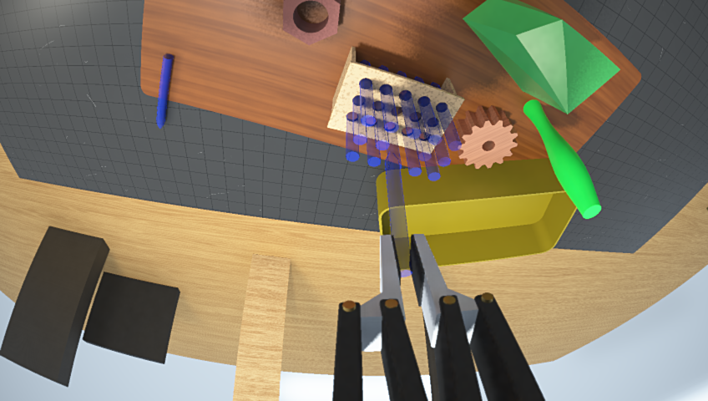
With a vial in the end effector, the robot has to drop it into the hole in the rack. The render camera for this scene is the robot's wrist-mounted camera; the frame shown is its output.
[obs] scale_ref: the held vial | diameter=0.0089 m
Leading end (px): (390, 152)
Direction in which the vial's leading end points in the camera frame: [-0.03, -0.80, 0.60]
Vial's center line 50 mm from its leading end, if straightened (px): (398, 214)
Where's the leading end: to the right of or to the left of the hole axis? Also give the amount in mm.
Left, 8.8 mm
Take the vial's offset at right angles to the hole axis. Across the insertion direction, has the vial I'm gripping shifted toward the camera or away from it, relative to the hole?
It has shifted toward the camera.
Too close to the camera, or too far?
Too close.
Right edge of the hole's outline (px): (403, 110)
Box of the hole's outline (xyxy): [390, 106, 403, 116]
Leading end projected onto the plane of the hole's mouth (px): (384, 107)
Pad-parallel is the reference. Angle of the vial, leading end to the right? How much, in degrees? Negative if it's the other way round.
0
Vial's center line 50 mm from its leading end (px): (398, 218)
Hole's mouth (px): (397, 111)
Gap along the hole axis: 51.7 mm
